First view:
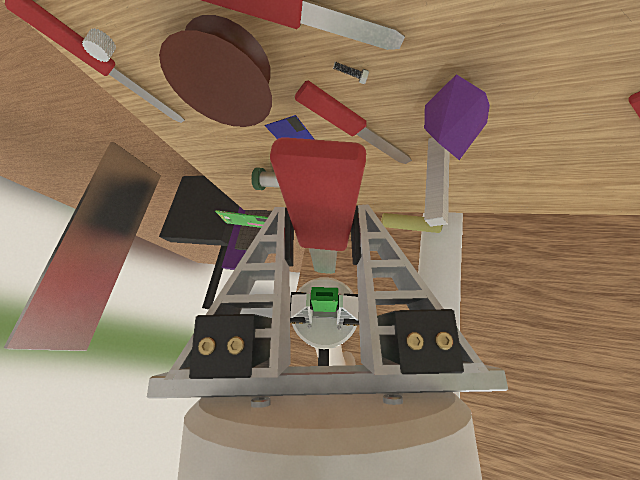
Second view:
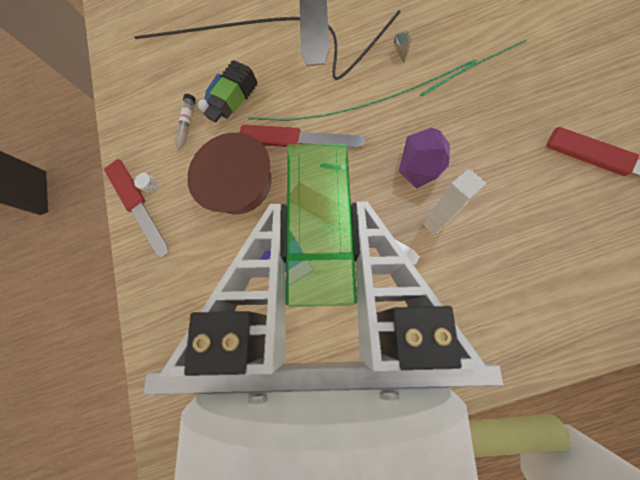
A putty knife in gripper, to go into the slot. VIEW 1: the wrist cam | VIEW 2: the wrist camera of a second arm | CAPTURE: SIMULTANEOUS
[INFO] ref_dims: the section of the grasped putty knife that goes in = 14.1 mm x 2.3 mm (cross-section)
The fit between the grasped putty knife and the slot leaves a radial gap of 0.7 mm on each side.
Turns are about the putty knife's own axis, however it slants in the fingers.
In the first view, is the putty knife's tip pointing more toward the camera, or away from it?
away
